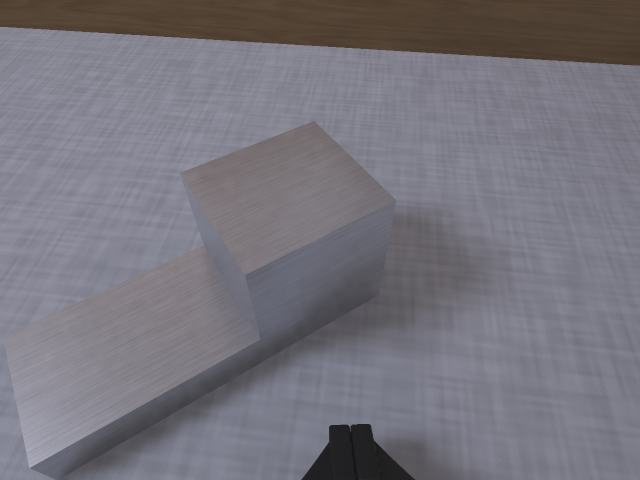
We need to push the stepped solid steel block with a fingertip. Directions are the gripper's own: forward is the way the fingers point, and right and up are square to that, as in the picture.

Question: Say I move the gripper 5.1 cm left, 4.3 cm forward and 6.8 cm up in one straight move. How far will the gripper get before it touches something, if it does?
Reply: About 4.2 cm

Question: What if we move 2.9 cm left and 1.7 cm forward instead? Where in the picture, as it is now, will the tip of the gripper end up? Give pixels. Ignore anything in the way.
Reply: (262, 419)
